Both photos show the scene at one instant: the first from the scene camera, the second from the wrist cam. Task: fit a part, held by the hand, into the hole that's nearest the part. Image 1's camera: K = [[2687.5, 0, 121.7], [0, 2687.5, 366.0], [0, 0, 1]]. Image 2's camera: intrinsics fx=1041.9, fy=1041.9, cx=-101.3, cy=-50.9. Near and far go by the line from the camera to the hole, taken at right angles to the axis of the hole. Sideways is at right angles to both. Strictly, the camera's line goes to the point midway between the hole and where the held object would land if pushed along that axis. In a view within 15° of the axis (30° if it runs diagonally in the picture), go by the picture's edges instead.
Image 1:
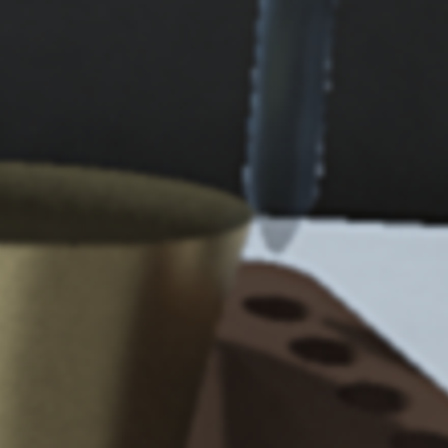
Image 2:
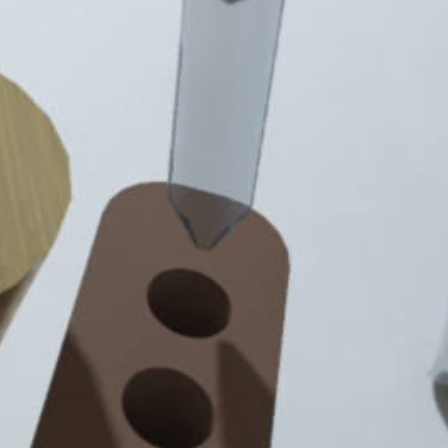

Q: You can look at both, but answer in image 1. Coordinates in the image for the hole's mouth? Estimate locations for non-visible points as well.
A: [277, 308]
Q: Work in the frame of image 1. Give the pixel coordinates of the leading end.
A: [275, 250]
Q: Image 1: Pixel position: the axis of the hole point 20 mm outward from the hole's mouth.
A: [296, 186]
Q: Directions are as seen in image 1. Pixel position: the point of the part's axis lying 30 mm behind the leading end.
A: [292, 66]
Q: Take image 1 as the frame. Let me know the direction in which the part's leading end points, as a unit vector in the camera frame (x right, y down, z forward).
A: [-0.06, 0.90, 0.44]
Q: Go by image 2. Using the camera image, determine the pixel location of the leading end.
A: [203, 242]
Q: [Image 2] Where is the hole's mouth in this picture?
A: [188, 302]
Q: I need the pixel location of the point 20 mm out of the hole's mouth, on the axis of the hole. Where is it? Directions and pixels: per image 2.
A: [213, 202]
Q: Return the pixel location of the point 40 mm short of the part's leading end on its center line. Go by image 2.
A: [231, 11]
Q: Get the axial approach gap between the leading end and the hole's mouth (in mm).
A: 8.2 mm
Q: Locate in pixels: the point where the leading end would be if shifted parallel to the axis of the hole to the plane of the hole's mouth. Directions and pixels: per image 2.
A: [194, 281]
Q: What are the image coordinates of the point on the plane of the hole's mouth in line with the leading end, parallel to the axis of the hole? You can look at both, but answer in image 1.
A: [268, 299]
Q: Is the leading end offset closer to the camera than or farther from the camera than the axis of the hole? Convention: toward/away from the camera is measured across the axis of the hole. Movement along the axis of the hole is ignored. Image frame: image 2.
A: Farther
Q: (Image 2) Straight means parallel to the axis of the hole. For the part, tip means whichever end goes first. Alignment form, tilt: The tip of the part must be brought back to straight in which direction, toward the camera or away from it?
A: The tip must be brought back 2.2° toward the camera.
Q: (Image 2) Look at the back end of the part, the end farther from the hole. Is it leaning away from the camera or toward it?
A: Toward it
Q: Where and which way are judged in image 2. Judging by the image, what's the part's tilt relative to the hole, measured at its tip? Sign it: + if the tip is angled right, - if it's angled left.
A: 4.4°
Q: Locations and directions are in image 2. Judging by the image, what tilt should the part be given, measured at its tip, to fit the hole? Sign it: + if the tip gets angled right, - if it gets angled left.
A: -4.4°
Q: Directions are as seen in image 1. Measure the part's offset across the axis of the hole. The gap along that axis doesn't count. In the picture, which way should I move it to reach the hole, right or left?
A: right
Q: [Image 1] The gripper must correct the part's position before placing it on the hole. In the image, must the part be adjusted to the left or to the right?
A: To the right
